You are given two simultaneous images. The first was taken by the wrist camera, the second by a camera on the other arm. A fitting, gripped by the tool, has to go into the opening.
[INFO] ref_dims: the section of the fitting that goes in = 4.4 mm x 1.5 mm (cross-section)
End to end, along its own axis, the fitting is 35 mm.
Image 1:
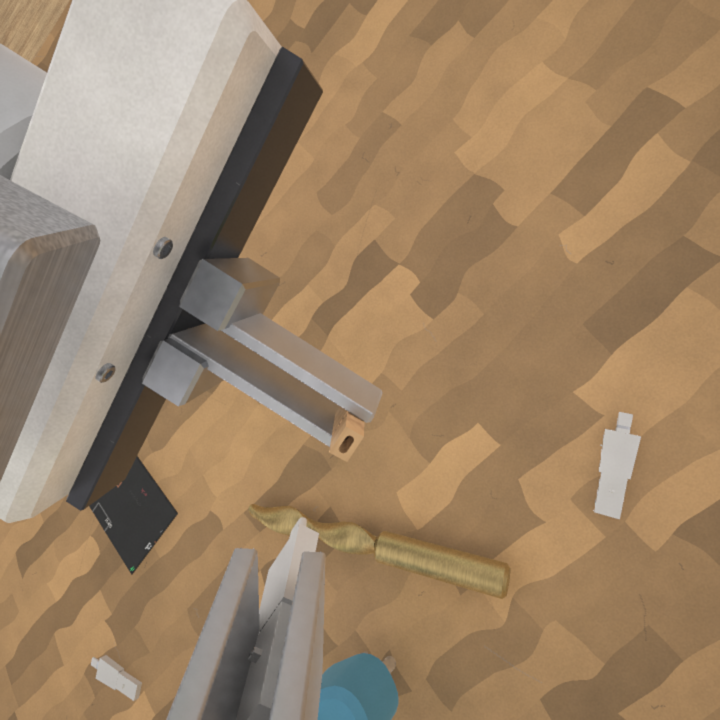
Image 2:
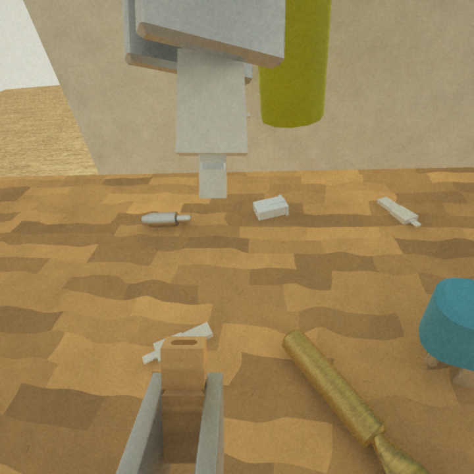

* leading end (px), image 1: [299, 526]
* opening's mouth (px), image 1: [346, 444]
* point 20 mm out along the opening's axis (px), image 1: [341, 493]
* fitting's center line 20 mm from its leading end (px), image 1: [279, 616]
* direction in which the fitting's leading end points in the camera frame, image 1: [0.02, -0.30, 0.95]
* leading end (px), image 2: [213, 198]
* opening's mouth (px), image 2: [184, 342]
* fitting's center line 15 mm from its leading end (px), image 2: [211, 99]
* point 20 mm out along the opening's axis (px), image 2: [181, 235]
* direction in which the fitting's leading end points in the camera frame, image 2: [0.00, 0.99, 0.13]
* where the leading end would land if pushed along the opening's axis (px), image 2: [214, 355]
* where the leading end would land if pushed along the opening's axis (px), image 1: [315, 454]
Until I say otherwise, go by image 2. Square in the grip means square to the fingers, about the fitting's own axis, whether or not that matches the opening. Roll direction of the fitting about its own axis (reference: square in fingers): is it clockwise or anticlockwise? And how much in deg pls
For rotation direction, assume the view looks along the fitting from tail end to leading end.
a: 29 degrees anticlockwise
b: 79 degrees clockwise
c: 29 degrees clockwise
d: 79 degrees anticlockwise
c
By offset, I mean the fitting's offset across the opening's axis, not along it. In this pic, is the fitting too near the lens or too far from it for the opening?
Too near
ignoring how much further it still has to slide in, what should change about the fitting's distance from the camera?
make it farther
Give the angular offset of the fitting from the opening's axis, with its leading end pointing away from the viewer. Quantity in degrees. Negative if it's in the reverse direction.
0
